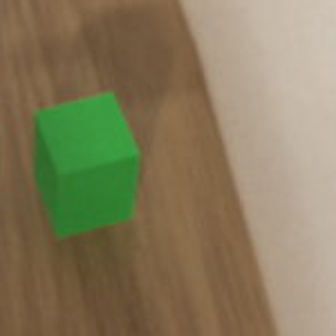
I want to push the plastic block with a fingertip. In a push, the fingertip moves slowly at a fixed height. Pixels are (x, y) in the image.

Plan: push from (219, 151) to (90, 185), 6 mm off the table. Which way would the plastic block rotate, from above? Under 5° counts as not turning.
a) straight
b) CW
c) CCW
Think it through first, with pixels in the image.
In the image, it goes mostly left.
The center of mass is at (83, 166). Projected to the push's height, it's at (82, 188).
The push's line passes through the center of mass.
Pushing left, through the center of mass, slides it with almost no turn.
Answer: a
